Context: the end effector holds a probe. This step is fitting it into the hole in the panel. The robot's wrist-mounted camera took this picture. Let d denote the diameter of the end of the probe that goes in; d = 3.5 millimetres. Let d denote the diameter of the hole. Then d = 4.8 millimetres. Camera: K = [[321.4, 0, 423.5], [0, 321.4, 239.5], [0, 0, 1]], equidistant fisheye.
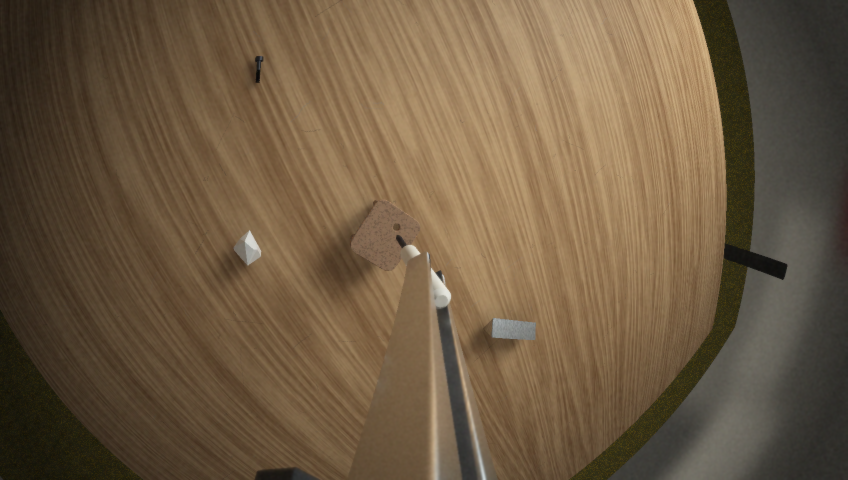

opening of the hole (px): (396, 227)
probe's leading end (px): (397, 235)
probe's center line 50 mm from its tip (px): (417, 266)
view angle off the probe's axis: 21°
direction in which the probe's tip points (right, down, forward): [-0.27, -0.31, 0.91]
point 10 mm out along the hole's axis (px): (400, 230)
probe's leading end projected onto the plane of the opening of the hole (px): (392, 231)

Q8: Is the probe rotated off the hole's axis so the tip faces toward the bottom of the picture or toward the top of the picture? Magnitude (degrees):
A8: up, 4°

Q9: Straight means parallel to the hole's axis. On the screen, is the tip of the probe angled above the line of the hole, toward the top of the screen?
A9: Yes

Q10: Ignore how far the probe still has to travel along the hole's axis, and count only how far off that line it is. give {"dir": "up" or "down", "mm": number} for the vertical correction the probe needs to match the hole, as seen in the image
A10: {"dir": "up", "mm": 2.3}

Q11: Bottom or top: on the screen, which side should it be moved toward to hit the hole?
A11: top
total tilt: 5°
